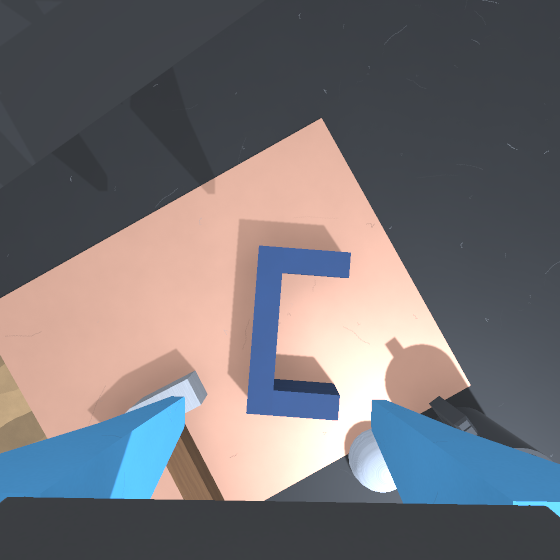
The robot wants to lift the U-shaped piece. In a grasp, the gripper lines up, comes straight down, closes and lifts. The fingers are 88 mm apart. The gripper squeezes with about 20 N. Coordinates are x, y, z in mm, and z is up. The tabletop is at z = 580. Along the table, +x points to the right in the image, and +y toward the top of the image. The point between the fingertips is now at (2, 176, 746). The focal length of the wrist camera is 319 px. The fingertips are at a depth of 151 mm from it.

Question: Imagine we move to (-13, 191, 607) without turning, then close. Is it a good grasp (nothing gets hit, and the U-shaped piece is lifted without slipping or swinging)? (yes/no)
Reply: yes

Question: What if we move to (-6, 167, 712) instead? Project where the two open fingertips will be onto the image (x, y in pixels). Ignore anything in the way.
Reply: (188, 402) and (339, 405)

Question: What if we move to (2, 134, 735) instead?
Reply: (191, 483) and (364, 486)
